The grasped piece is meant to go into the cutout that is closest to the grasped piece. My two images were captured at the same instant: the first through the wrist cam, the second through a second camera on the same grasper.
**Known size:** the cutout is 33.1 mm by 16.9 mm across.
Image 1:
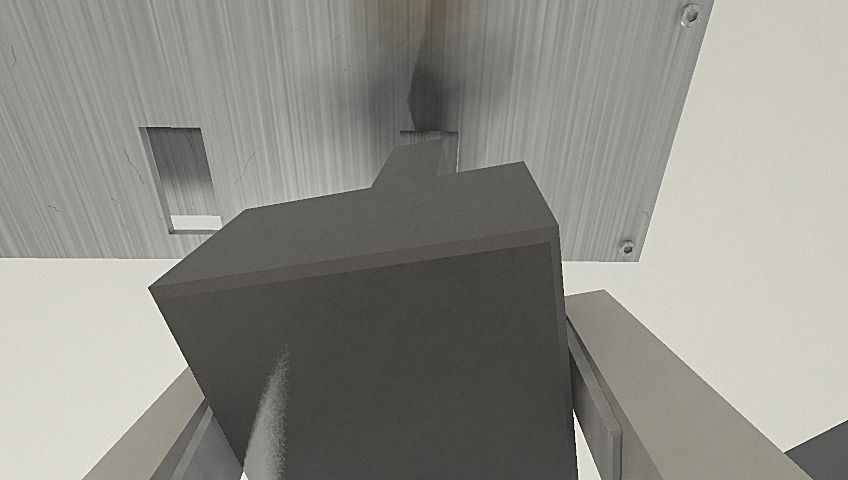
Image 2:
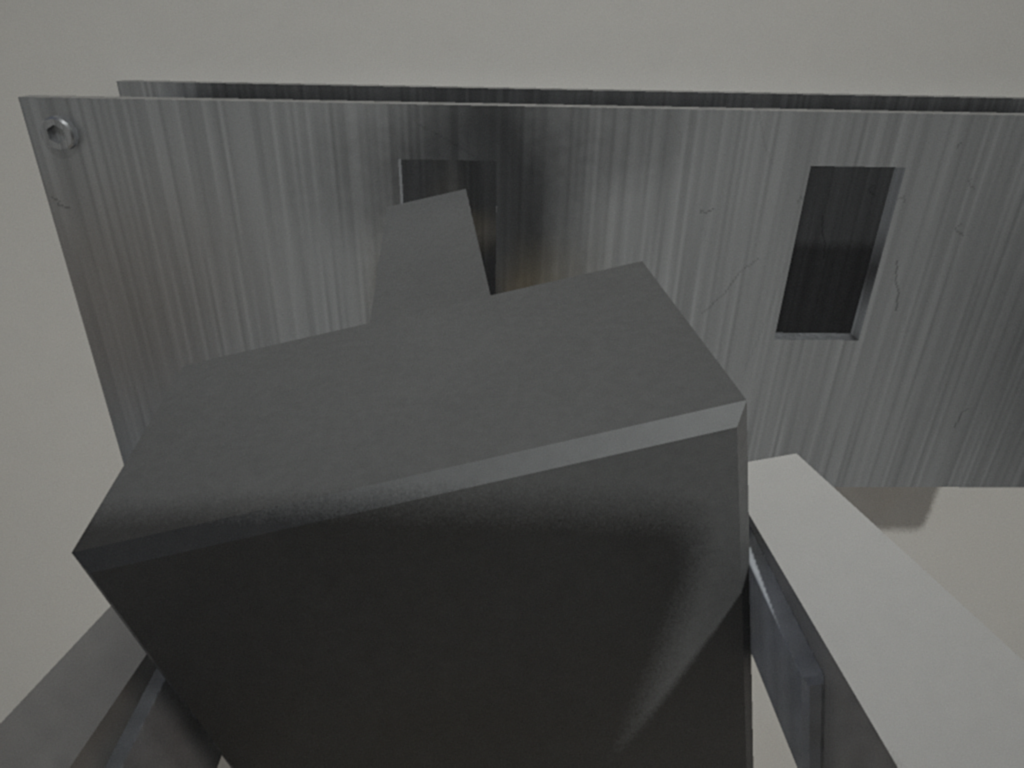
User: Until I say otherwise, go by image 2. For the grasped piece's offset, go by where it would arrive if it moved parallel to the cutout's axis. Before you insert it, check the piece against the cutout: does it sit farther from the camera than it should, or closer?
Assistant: Farther

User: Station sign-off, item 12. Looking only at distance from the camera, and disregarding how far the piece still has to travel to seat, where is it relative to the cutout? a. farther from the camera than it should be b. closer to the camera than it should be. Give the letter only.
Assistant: a

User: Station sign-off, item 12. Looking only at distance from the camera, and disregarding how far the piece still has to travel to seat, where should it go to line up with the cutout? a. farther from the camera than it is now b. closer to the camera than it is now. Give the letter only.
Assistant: b

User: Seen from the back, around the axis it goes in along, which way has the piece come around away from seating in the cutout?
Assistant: Counterclockwise

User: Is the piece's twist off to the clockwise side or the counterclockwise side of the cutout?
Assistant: counterclockwise

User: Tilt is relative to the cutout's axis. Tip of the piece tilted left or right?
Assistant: Left

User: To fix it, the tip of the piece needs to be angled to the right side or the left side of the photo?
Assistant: It needs to be angled to the right side.

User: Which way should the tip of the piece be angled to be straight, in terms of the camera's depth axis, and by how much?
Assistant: Away from the camera, 2°

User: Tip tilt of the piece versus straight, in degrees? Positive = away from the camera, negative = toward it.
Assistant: -2°

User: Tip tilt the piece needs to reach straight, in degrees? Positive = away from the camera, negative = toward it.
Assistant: +2°
